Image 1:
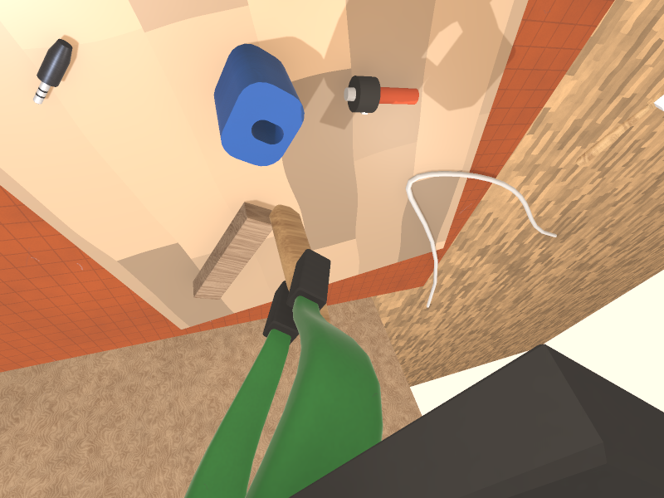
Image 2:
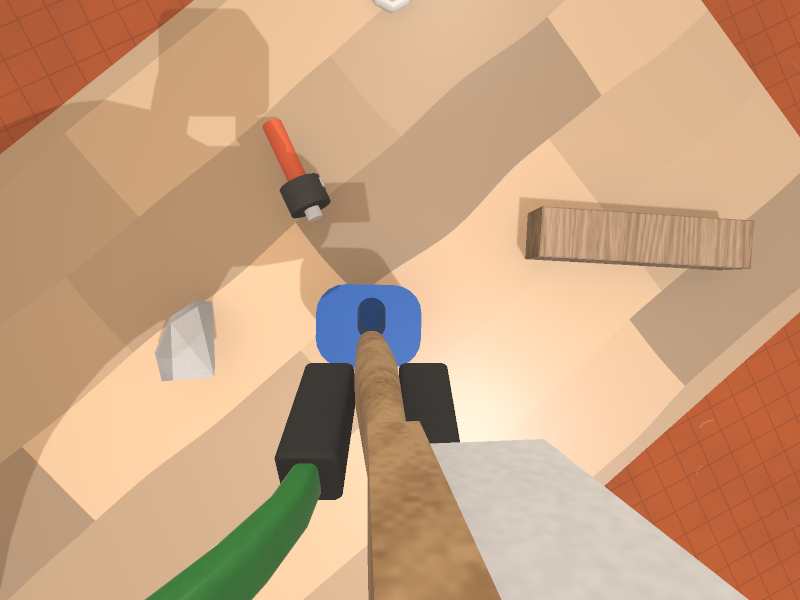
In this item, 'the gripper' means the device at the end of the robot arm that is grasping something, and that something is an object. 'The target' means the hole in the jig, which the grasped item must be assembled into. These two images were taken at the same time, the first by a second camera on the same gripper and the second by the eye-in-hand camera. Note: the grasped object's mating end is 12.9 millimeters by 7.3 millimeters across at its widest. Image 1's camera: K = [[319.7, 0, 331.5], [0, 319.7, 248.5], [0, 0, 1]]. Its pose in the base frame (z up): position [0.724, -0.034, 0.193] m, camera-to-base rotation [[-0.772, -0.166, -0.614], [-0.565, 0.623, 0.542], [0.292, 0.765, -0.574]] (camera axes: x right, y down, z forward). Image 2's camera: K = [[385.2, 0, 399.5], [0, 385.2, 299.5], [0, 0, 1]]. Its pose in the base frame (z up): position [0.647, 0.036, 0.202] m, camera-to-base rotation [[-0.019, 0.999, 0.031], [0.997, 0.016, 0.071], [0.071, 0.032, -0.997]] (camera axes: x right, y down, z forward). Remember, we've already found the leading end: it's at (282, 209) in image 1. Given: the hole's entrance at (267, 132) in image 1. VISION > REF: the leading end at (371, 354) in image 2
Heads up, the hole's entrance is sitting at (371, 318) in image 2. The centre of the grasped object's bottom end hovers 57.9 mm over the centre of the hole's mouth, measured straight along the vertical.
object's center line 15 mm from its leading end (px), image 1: (291, 238)
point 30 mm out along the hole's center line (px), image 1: (279, 169)
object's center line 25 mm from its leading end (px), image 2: (374, 373)
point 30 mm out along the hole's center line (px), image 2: (371, 325)
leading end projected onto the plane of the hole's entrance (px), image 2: (371, 329)
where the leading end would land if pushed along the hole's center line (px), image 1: (259, 129)
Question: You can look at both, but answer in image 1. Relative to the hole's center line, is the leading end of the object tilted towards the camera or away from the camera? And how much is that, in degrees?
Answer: 2° towards
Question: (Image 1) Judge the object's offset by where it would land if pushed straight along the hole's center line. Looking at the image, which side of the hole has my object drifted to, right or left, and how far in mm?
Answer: Left, 3.6 mm
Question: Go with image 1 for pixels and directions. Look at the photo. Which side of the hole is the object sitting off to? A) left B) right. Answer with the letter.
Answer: A
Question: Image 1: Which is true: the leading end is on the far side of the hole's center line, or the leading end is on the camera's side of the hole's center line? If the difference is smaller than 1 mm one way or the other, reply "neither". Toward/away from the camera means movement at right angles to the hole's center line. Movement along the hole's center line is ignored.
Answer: camera's side
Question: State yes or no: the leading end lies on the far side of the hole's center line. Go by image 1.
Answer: no
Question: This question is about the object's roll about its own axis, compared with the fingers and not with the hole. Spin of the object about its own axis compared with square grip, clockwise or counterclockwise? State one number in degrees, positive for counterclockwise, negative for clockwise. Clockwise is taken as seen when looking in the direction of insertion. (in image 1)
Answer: 0
